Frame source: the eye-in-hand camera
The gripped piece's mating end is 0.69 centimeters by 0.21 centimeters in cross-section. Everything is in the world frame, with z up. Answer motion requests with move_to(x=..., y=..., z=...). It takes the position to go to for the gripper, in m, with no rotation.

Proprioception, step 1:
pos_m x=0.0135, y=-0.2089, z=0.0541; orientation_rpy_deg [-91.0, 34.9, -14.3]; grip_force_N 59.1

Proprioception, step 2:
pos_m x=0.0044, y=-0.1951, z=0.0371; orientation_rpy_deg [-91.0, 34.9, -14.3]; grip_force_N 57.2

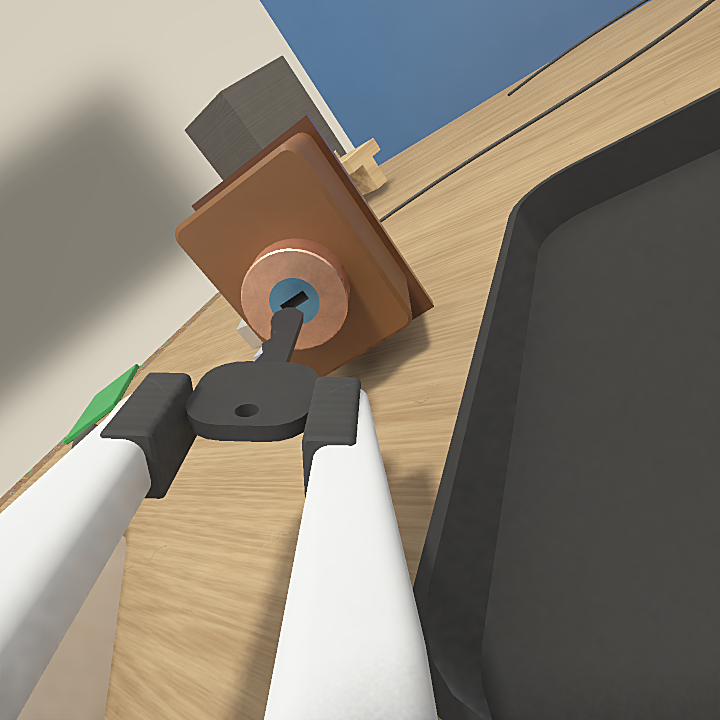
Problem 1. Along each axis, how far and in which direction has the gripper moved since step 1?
x=-0.0091, y=0.0138, z=-0.0170
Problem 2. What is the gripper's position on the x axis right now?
0.0044
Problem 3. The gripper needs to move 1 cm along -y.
move_to(x=0.0044, y=-0.2051, z=0.0371)
